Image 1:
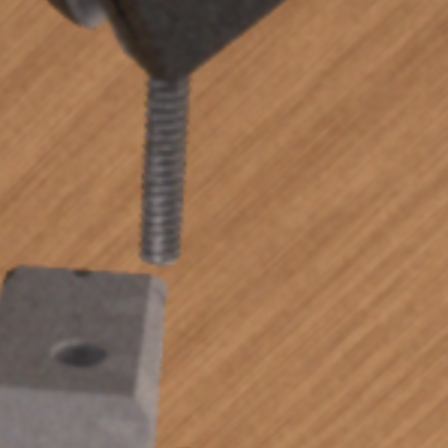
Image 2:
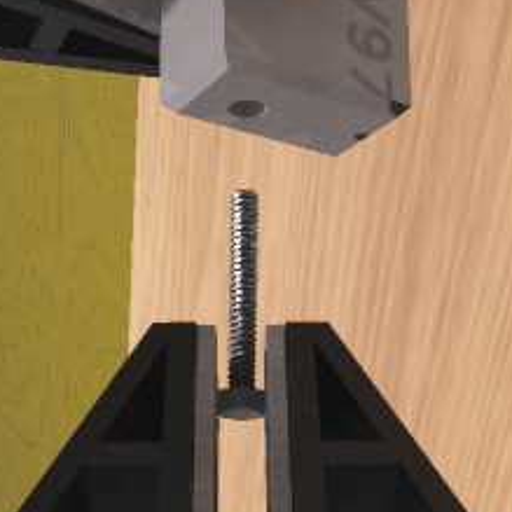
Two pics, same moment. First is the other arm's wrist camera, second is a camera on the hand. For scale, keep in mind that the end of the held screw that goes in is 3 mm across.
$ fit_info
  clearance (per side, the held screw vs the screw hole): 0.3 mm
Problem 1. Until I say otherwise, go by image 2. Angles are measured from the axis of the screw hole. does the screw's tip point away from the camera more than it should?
yes
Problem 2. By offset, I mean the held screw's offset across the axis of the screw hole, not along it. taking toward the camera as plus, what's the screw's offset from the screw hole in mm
-5.8 mm
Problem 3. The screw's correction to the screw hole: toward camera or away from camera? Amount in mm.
Toward camera, 5.8 mm.
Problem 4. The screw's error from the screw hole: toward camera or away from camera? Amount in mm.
Away from camera, 5.8 mm.
